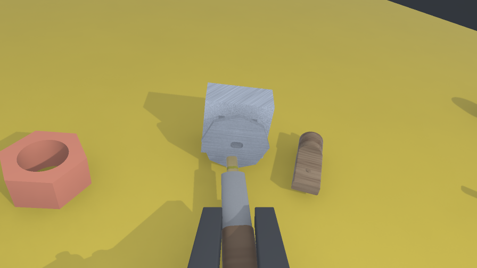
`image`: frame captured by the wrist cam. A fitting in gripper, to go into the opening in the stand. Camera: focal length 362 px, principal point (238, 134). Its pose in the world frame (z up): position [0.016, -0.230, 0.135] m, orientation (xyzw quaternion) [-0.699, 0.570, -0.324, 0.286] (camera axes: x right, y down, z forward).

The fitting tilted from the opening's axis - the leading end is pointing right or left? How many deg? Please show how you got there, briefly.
Leading end at (231, 158)
50 mm back along its center line: (238, 246)
If it were straight, that would be at (228, 246)
The difference has a component of 9.8 px right
At about 2.56 px/mm, that's 9.8 / 2.56 = 3.8 mm
Its rear end leans asin(3.8 / 50) = 4° that way, so its leading end points left
So: left, 4 deg

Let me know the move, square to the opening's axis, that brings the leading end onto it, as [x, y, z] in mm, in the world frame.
[0.3, -1.9, 4.4]

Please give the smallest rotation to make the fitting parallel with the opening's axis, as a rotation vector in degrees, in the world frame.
[0, 0, -4]

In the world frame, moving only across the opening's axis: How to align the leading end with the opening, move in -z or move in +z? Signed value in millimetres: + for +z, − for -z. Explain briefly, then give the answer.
Move right ≈ 2.4 mm, along [0.13, -0.99, 0.10]
Move away from the camera ≈ -4.2 mm, along [0.01, -0.10, -0.99]
z: 2.4 × 0.1 + -4.2 × -0.99 = 4.4 mm
So: 4.4

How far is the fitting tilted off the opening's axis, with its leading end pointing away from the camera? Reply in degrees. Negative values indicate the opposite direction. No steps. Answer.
-1

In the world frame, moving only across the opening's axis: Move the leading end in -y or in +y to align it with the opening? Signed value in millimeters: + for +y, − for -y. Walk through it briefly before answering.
Move right ≈ 2.4 mm, along [0.13, -0.99, 0.10]
Move away from the camera ≈ -4.2 mm, along [0.01, -0.10, -0.99]
y: 2.4 × -0.99 + -4.2 × -0.1 = -2.0 mm
So: -2.0

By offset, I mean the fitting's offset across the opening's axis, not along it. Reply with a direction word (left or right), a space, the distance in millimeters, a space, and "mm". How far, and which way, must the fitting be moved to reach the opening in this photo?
right 2.4 mm

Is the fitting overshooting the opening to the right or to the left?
left

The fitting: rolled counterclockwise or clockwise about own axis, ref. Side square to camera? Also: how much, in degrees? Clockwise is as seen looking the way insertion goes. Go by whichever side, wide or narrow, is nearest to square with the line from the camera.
Can't tell exactly from this view: probably between 17 deg clockwise and 11 deg counterclockwise. I'd look again from closer, or from another side.

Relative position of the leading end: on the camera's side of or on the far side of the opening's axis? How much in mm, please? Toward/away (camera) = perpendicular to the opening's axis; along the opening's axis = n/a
far side, 4.2 mm

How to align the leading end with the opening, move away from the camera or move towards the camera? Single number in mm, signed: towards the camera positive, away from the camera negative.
4.2
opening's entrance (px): (236, 145)
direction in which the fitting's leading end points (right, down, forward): [-0.07, -0.64, 0.76]
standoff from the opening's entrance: 5.2 mm
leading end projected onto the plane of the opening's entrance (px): (231, 151)
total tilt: 4 deg
